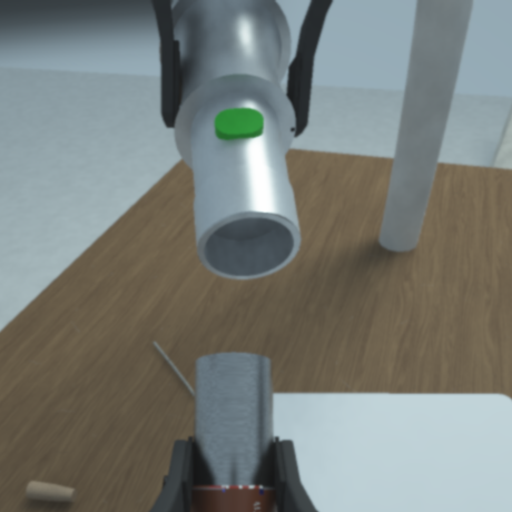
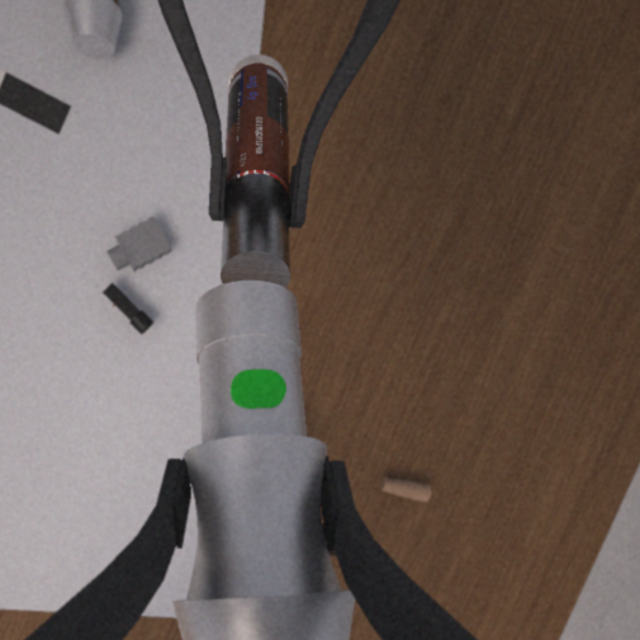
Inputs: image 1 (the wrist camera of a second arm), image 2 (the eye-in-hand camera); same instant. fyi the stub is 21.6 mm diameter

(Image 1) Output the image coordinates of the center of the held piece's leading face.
[249, 249]

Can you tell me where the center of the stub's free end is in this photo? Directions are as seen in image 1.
[233, 363]

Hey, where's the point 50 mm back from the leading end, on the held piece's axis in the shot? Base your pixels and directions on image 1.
[231, 106]

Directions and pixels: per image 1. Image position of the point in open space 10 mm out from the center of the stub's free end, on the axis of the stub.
[233, 329]

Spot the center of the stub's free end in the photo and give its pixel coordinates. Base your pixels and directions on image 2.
[255, 277]

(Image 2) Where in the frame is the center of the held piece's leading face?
[246, 307]

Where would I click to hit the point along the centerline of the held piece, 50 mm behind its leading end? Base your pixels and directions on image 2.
[258, 500]

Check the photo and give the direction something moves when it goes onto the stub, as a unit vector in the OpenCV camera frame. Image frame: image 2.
[0.02, -0.89, 0.45]

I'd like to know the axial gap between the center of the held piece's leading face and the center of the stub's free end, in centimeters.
2.5 cm

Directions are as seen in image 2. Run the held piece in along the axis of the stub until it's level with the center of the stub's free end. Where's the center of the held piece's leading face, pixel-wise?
[247, 235]

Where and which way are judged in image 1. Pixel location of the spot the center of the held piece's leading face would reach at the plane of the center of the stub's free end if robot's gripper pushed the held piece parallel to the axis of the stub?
[249, 345]

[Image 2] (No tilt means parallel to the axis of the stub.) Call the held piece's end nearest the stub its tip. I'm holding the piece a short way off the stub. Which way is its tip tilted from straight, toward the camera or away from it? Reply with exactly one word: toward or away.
toward

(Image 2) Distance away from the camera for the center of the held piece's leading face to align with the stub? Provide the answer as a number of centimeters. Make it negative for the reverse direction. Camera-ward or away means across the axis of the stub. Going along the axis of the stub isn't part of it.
1.7

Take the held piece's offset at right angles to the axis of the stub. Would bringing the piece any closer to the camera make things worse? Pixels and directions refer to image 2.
Yes

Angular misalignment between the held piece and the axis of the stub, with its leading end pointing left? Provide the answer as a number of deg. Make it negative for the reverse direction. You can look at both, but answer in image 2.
4.3

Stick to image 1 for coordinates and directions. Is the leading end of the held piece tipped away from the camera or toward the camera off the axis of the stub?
Toward

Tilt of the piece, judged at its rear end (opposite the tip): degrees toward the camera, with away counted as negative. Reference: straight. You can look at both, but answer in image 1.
-9.1°
